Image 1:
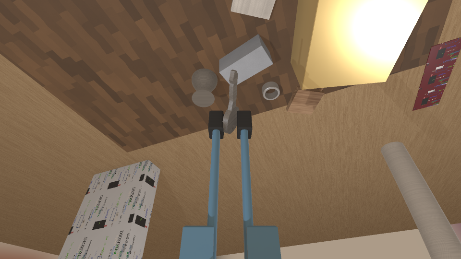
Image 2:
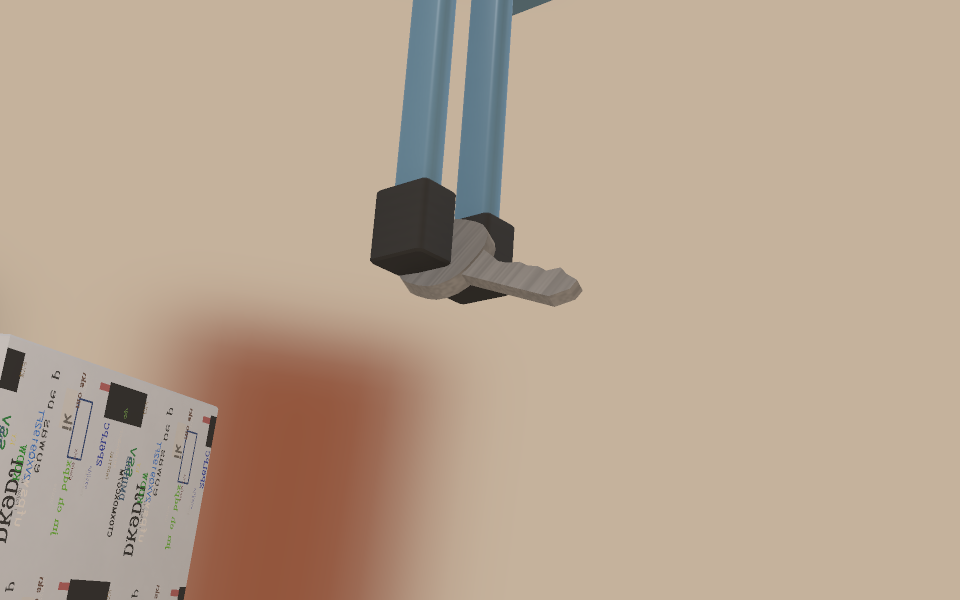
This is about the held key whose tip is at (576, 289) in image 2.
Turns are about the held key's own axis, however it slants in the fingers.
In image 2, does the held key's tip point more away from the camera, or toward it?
Toward
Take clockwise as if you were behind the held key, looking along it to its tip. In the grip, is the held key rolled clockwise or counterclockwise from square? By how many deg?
Counterclockwise, 26.9°
